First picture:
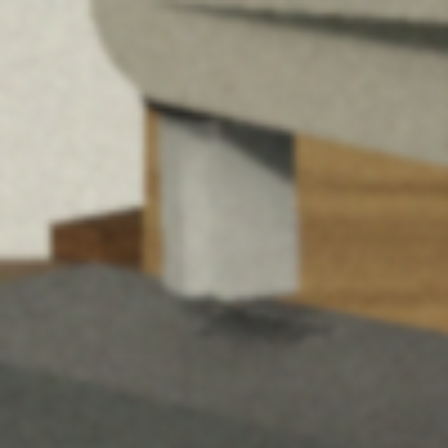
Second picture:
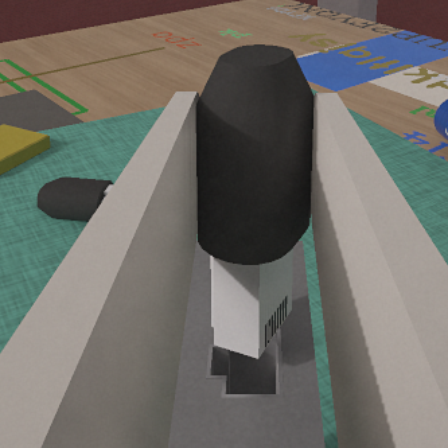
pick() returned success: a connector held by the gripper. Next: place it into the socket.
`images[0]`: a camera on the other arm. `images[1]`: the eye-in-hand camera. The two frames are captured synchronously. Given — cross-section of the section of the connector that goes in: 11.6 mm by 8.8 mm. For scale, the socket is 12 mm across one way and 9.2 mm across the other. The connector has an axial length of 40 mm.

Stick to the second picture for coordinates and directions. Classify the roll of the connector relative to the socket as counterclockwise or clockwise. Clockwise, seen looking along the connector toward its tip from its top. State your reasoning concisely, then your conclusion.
Across its tip, its midline runs from (226, 320) to (283, 336)
Matched to the socket, that would run from (223, 328) to (285, 328)
So it's rolled about 25° clockwise
=> clockwise
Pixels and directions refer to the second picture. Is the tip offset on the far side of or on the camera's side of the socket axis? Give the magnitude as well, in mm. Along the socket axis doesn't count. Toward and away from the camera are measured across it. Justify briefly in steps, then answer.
The second picture: tip at (254, 328), socket at (252, 361)
The first picture: tip at (235, 287), socket at (261, 326)
Let g be the gap along the axis, d the offset away from the second picture's camera, and s the offset to the right in the second picture
s ≈ 0.2 mm
In the second picture it looks 4.2 mm out along the axis: 0.75 g + 0.66 d = 4.2
In the first picture it looks -2.3 mm across the axis (right is positive): -0.74 d + 0.68 s = -2.3
Solving: g = 2.7 mm, d = 3.3 mm
=> far side, 3.3 mm
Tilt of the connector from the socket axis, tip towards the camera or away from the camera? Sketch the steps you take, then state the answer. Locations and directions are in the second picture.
If it were straight, the connector would be seen about 51° from end-on
It's seen about 54° from end-on
Its top leans 54 - 51 = 3° away from the camera, so its tip points towards the camera
=> towards
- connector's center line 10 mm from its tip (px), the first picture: (232, 168)
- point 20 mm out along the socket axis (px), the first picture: (264, 85)
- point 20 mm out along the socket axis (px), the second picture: (254, 234)
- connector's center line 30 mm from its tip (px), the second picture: (256, 128)
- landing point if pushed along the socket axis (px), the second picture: (254, 344)
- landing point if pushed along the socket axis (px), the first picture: (235, 320)
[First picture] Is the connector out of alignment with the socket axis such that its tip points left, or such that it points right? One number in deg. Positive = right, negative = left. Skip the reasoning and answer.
2
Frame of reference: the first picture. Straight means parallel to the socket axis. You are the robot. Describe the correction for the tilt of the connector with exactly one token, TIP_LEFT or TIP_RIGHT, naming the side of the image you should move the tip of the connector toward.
TIP_LEFT
